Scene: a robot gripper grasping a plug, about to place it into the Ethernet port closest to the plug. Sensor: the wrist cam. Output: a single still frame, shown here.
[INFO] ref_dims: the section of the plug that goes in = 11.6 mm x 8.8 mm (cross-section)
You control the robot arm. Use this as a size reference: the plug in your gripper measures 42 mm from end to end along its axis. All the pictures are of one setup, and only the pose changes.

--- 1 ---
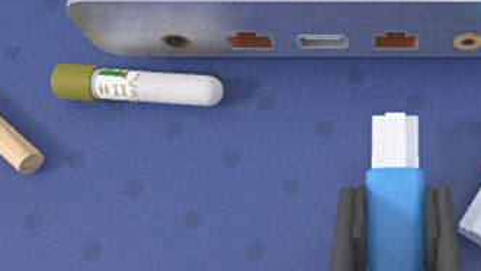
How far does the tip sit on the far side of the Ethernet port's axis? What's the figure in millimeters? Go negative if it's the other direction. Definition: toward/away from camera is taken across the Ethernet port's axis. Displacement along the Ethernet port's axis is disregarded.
0.0
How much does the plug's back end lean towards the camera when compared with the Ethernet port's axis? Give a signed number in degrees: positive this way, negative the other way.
0
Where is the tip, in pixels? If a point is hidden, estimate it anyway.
[395, 120]
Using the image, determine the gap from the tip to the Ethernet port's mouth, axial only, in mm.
23.9

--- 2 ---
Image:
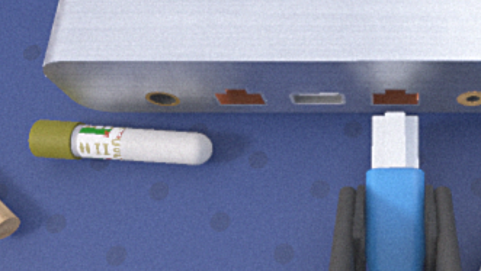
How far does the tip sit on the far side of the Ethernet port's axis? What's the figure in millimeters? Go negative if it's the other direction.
3.6
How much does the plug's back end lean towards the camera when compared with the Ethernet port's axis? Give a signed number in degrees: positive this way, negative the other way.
-1
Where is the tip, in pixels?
[395, 120]
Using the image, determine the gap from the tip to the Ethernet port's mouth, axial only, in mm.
4.6

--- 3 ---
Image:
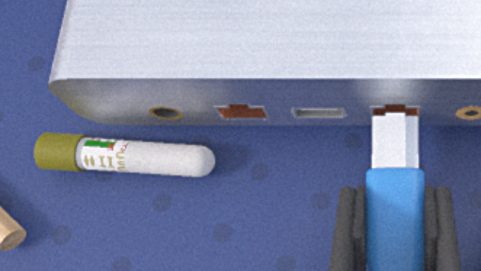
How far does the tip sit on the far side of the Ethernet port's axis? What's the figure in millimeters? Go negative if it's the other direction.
0.0
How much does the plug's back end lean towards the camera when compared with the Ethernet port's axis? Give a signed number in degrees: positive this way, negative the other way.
0
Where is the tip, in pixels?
[395, 120]
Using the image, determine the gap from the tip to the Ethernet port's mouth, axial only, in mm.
2.2

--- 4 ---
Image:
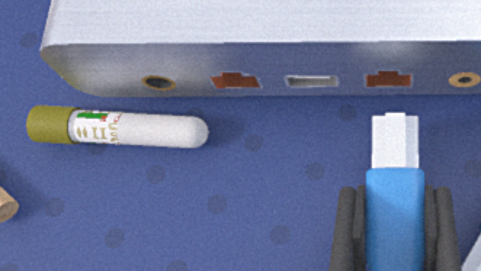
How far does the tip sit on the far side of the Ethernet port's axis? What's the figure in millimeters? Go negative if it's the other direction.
3.4
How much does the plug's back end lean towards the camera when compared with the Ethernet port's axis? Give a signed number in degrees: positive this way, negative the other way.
-1
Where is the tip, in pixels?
[395, 120]
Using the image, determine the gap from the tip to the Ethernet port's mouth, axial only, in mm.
10.2

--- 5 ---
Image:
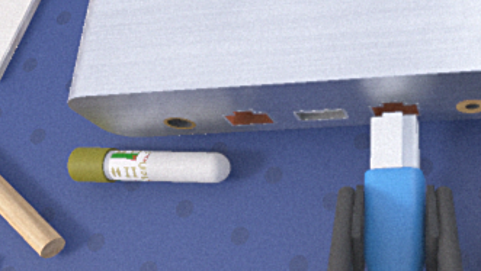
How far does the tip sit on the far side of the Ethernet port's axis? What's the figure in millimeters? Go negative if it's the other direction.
0.0
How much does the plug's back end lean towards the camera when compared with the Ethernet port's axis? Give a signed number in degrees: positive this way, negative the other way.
0
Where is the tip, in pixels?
[395, 120]
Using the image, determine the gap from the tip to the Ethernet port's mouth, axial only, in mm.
2.8

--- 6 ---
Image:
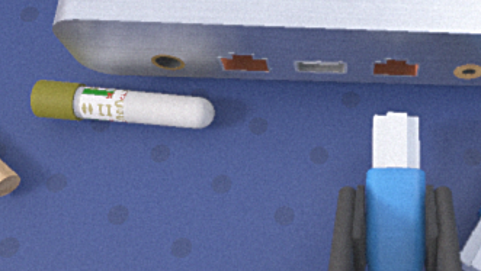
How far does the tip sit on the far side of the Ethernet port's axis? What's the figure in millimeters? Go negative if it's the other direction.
0.0
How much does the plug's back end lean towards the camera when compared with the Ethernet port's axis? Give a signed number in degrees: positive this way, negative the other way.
0
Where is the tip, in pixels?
[395, 120]
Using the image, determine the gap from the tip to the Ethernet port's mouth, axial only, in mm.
15.2
